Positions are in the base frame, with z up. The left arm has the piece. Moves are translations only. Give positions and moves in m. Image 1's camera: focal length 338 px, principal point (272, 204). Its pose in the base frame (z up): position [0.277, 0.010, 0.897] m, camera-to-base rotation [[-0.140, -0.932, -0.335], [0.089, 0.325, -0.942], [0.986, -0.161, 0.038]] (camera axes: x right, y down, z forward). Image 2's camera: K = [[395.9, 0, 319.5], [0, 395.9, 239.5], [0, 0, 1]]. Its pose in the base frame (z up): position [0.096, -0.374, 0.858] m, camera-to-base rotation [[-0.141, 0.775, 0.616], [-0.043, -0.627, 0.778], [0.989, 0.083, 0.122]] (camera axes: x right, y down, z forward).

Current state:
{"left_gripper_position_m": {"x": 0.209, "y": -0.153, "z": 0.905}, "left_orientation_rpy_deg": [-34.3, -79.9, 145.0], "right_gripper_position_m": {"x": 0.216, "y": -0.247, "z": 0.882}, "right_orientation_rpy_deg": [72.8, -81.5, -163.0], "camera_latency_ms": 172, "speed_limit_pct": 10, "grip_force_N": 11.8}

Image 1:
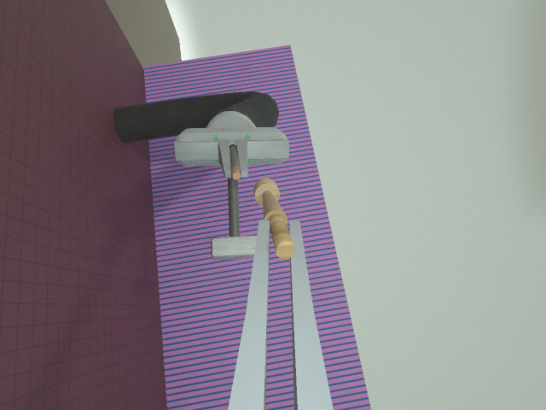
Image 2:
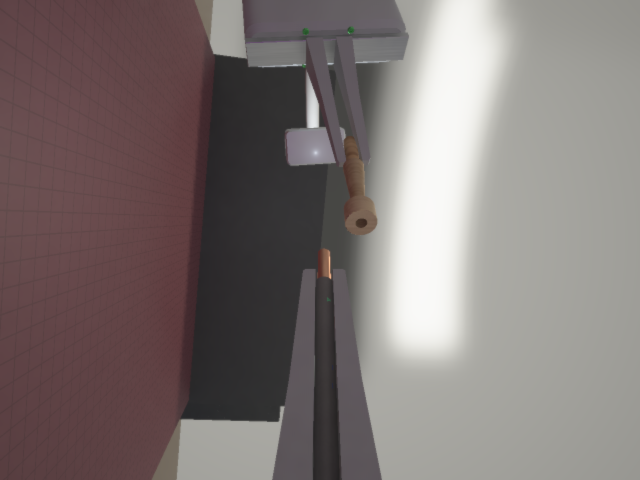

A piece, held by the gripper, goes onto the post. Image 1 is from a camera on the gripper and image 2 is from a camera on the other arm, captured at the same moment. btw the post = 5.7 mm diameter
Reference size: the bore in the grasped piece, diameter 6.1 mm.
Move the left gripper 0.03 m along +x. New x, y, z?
{"x": 0.239, "y": -0.153, "z": 0.905}

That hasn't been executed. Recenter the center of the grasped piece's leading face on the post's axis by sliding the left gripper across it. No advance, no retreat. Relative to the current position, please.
{"x": 0.009, "y": 0.001, "z": -0.018}
